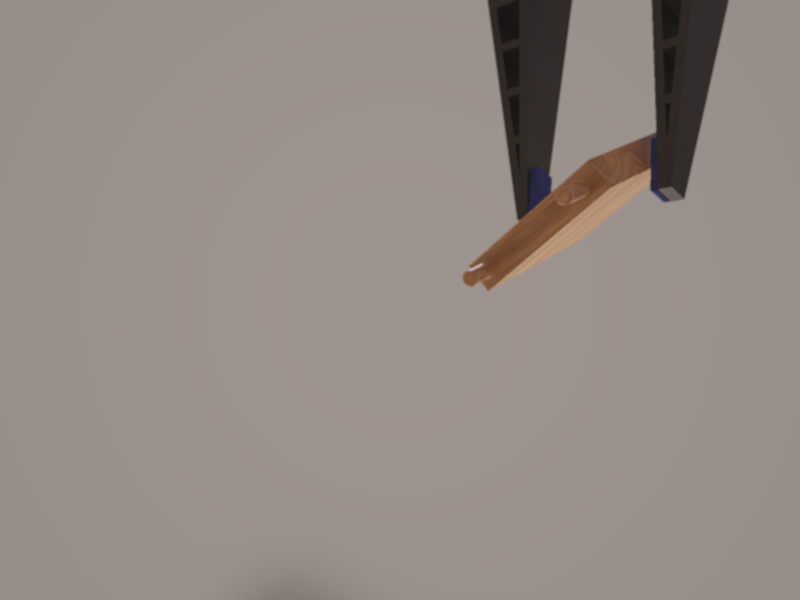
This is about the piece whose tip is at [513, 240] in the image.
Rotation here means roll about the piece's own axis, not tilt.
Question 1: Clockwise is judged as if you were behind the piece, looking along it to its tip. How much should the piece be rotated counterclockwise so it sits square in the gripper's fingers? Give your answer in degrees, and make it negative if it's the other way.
26

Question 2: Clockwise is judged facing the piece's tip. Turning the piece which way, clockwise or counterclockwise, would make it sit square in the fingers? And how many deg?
Clockwise, 26°

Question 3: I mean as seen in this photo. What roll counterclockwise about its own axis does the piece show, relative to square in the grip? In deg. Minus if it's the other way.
26
